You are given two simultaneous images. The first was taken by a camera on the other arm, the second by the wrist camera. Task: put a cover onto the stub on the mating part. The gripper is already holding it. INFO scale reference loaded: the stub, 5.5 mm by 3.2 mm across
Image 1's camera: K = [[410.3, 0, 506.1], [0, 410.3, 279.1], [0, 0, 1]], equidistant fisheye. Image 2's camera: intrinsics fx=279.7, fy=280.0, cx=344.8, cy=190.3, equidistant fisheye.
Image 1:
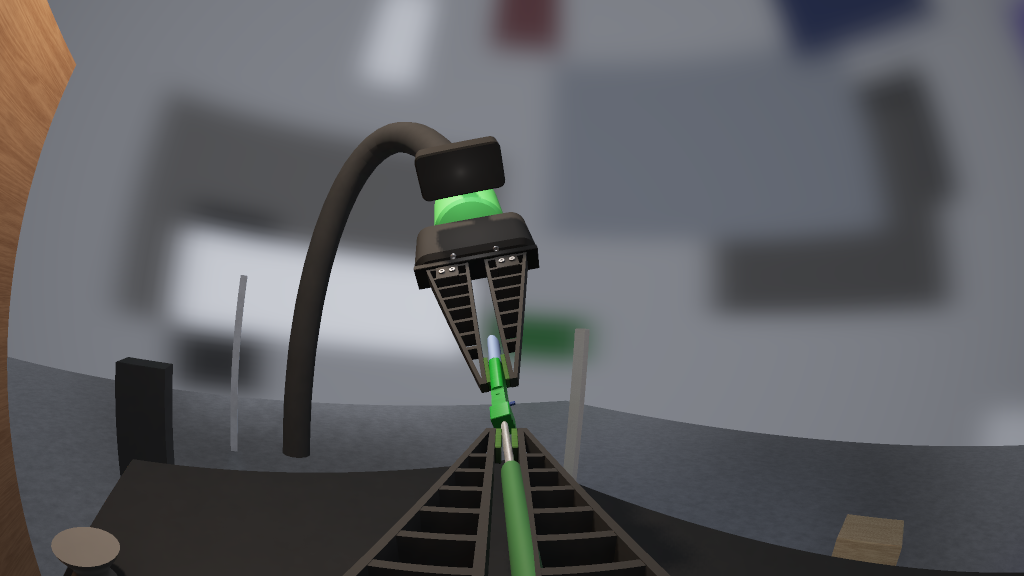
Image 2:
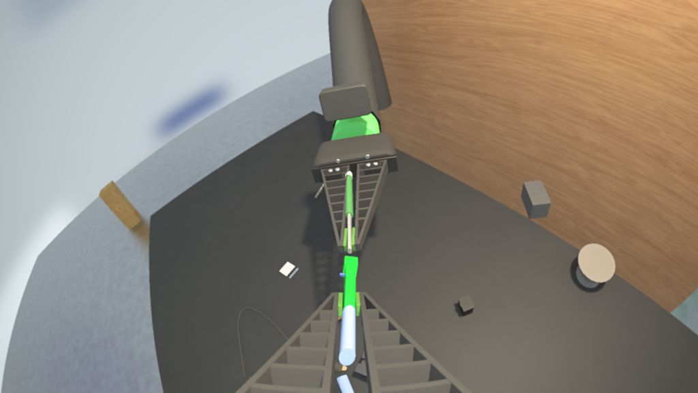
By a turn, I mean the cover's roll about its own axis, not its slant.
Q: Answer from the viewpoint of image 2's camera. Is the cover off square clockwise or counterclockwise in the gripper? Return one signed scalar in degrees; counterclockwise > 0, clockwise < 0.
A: -8

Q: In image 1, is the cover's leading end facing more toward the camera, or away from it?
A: Toward
